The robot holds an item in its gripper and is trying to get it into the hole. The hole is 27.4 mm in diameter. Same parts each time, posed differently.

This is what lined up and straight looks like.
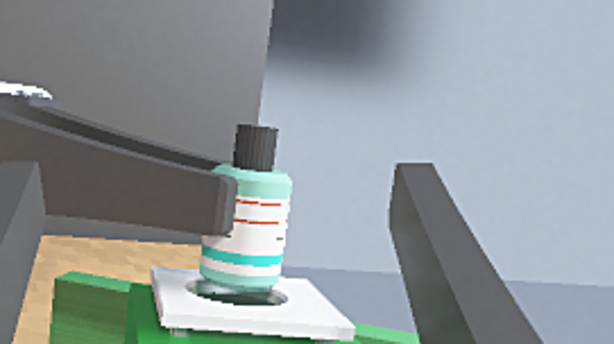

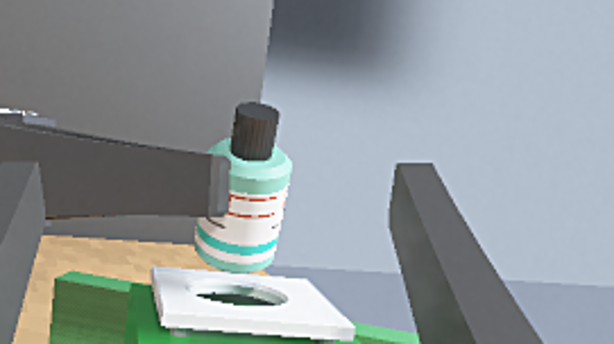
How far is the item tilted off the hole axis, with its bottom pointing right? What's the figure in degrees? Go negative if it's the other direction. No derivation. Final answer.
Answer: -2
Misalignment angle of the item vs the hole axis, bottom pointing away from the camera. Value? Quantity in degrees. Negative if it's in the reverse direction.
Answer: 21
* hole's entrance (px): (236, 291)

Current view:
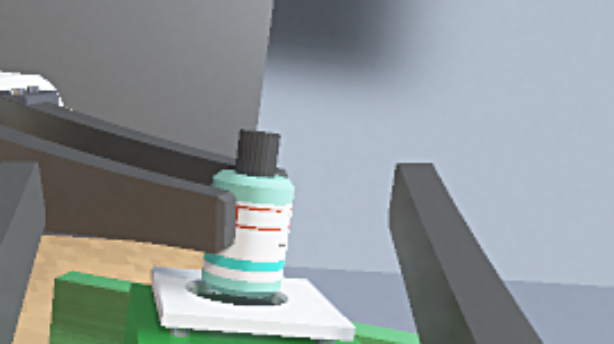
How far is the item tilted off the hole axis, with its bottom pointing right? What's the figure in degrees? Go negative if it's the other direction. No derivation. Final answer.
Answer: 0
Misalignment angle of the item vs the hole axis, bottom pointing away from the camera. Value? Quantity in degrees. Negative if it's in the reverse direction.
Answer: 0
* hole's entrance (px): (236, 291)

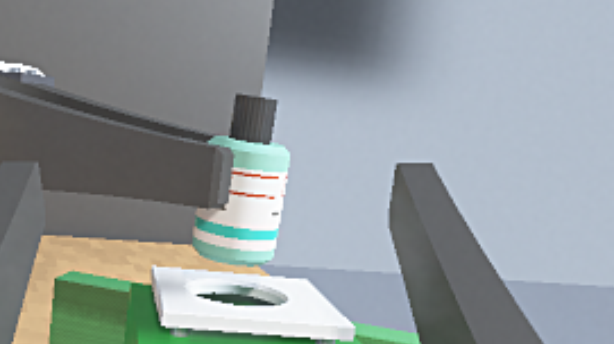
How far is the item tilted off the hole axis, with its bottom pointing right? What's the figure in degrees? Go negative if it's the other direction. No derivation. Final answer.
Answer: -2
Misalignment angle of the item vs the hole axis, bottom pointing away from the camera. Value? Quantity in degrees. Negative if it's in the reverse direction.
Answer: 1
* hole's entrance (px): (236, 291)

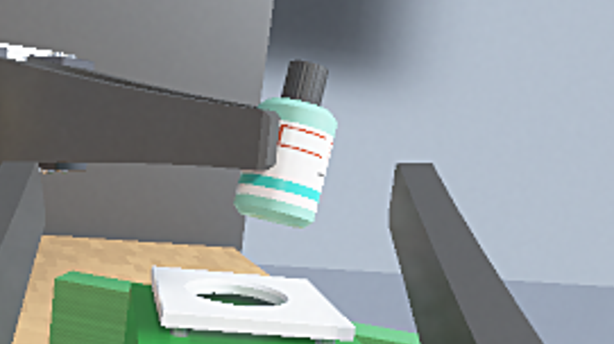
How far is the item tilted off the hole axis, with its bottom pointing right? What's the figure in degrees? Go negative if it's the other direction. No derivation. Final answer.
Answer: -6
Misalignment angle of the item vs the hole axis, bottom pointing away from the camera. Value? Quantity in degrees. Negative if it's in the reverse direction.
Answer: -12
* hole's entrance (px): (236, 291)
